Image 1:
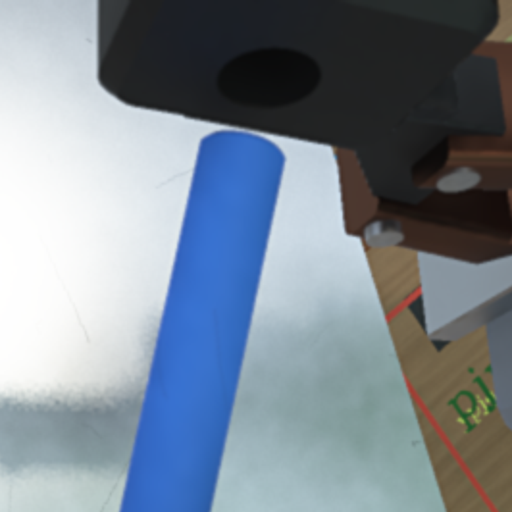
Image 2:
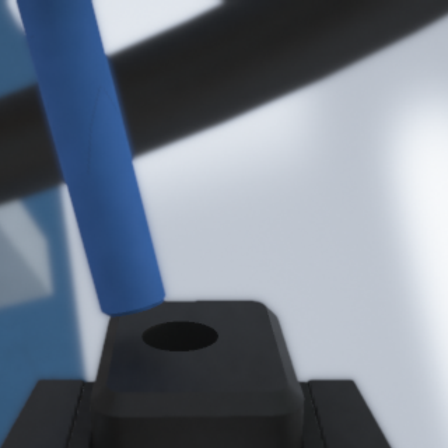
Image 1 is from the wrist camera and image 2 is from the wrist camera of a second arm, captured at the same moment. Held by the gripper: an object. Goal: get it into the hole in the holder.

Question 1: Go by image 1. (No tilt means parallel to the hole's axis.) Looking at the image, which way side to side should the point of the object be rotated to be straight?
Left

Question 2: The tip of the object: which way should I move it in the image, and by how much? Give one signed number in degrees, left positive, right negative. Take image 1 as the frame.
13°

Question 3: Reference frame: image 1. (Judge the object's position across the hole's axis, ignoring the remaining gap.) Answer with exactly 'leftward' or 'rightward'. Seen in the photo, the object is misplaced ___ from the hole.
leftward

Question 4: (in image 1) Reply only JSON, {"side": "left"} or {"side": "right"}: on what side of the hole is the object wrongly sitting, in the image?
{"side": "left"}

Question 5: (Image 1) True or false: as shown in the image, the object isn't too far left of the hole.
False

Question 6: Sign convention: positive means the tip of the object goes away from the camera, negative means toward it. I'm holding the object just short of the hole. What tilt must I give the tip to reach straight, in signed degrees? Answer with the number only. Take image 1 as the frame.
8

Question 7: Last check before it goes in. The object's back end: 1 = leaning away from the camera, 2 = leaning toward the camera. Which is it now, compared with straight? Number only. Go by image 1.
1

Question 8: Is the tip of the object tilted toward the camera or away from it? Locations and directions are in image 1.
toward

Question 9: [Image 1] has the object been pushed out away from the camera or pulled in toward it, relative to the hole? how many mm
pushed out away from the camera, 5 mm
